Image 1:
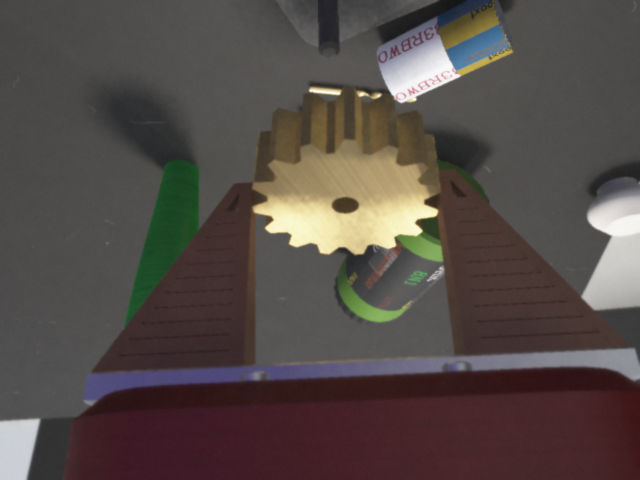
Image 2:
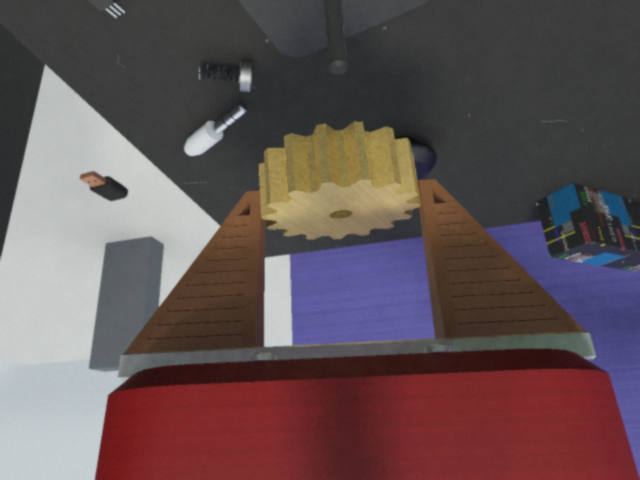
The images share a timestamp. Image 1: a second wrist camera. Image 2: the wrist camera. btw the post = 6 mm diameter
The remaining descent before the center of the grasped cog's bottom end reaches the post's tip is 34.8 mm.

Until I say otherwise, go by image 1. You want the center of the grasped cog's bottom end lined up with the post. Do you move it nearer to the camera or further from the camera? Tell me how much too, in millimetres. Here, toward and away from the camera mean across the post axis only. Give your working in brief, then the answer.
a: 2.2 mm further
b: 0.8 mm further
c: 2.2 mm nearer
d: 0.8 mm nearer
Image 1: leading end at [345, 155], post at [329, 52]
Image 2: leading end at [335, 164], post at [338, 70]
Let g be the gap along the axis, d the offset away from image 1's camera, and s the offset to the right in image 1
s ≈ 3.1 mm
In image 1 it looks 24.1 mm out along the axis: 0.68 g + 0.74 d - 0.01 s = 24.1
In image 2 it looks 25.0 mm out along the axis: 0.74 g - 0.68 d - 0.03 s = 25.0
Solving: g = 34.6 mm, d = 0.8 mm
Final answer: d

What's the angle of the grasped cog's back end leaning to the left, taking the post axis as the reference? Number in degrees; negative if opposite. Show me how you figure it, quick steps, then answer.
Leading end at [345, 155]
10 mm back along its center line: [345, 187]
If it were straight, that would be at [346, 189]
The difference has a component of 1.2 px to the left
At about 4.21 px/mm, that's 1.2 / 4.21 = 0.3 mm
Its back end leans asin(0.3 / 10) = 2° that way, so its leading end points to the right
Final answer: 2

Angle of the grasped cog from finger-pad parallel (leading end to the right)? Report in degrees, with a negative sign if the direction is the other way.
3

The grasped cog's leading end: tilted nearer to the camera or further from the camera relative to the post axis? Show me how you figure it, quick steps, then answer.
If it were straight, the grasped cog would be seen about 53° from end-on
It's seen about 48° from end-on
Its back end leans 53 - 48 = 5° nearer to the camera, so its leading end points further from the camera
Final answer: Further

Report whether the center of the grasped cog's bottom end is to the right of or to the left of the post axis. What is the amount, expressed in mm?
3.1 mm right

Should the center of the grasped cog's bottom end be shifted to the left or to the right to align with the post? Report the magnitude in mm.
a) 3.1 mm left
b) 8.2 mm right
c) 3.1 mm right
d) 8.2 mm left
a
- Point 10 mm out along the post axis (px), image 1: [330, 79]
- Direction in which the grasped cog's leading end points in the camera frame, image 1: [0.02, -0.84, 0.54]
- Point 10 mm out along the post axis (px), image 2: [340, 95]
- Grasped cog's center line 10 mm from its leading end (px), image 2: [339, 196]
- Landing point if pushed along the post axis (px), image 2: [328, 69]
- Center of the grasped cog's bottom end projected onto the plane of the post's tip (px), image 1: [340, 54]

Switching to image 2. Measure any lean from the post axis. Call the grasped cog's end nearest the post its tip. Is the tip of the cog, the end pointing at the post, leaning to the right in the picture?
No

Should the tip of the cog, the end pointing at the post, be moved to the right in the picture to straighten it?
Yes
